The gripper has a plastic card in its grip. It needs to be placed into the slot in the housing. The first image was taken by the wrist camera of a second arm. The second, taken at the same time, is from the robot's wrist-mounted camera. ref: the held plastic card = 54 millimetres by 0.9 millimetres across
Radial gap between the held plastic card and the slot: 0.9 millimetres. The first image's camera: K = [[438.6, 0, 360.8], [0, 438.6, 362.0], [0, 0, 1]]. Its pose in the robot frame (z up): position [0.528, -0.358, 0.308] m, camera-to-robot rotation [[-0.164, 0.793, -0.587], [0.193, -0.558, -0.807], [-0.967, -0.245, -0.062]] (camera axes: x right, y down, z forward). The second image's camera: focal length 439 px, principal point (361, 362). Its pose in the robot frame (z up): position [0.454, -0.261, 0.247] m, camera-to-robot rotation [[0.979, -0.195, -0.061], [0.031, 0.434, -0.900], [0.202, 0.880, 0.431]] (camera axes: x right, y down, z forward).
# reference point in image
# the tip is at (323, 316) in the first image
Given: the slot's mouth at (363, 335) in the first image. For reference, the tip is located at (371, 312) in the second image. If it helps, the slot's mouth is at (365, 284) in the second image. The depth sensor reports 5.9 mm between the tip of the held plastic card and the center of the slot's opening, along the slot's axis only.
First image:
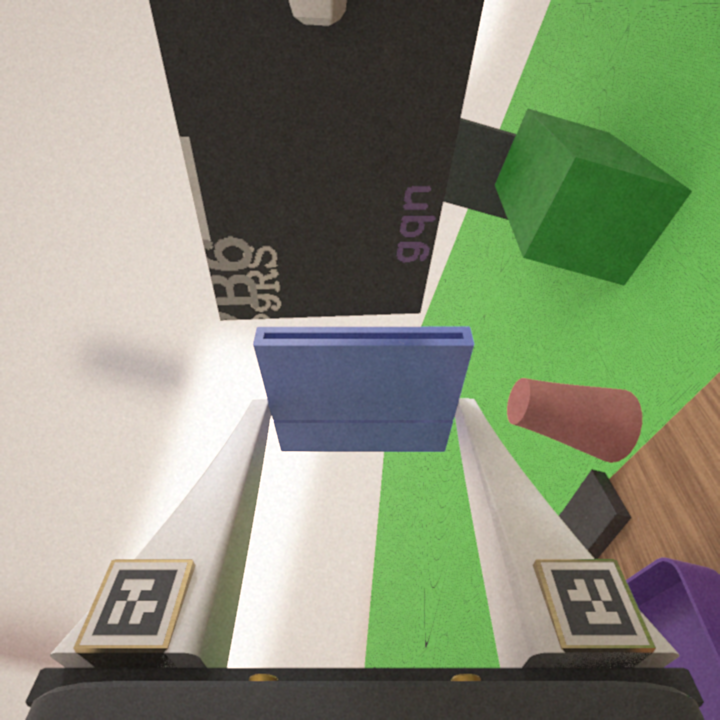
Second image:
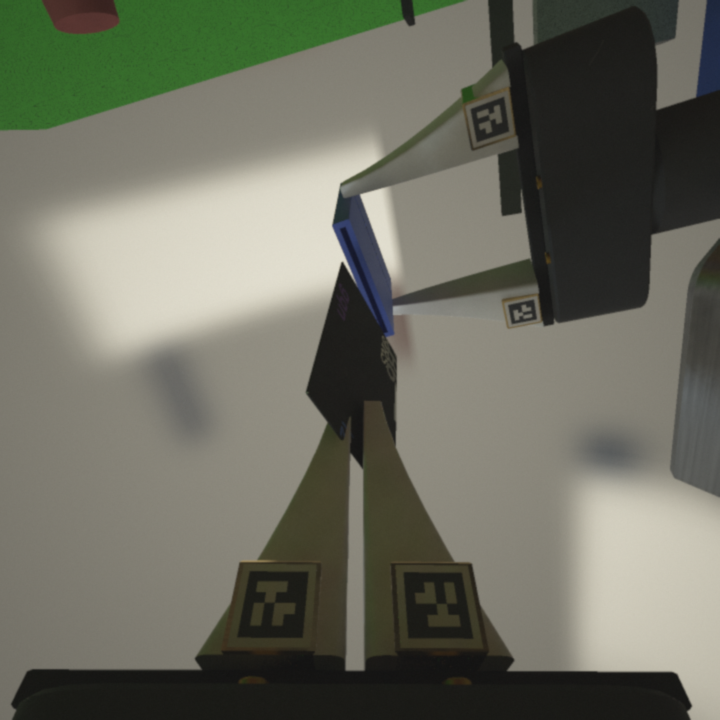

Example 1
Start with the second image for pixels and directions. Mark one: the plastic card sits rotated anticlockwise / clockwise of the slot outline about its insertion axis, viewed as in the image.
anticlockwise
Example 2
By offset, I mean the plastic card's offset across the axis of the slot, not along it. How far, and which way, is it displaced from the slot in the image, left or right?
3 mm right
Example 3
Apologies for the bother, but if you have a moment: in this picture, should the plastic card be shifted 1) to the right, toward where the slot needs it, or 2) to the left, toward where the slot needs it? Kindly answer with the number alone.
2
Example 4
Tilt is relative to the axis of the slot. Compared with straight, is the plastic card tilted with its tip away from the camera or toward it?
It's tilted with its tip away from the camera.
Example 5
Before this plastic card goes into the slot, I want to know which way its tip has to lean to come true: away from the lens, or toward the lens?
Toward the lens
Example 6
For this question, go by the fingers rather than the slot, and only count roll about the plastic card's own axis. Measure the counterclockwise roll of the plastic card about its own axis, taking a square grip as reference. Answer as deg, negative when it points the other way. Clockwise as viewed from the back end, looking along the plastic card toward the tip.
29
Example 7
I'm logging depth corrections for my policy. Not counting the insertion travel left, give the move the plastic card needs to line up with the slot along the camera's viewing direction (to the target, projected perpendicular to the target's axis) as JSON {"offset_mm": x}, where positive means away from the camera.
{"offset_mm": -11}
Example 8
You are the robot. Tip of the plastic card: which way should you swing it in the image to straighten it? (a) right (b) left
b
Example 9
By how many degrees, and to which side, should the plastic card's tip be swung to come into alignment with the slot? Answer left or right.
3 degrees, left
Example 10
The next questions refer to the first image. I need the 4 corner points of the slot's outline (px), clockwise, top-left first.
(264, 332), (462, 332), (464, 339), (262, 339)
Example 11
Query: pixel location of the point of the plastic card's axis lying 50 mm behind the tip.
(323, 113)
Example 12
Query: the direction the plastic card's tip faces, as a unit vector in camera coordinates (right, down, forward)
[-0.06, 0.69, 0.72]
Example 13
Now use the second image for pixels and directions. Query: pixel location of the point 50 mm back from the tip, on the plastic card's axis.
(363, 381)
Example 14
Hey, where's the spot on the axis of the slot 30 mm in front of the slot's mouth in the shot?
(364, 321)
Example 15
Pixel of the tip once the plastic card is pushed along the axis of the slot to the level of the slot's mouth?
(371, 305)
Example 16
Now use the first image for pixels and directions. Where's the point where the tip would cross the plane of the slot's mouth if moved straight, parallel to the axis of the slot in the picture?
(324, 332)
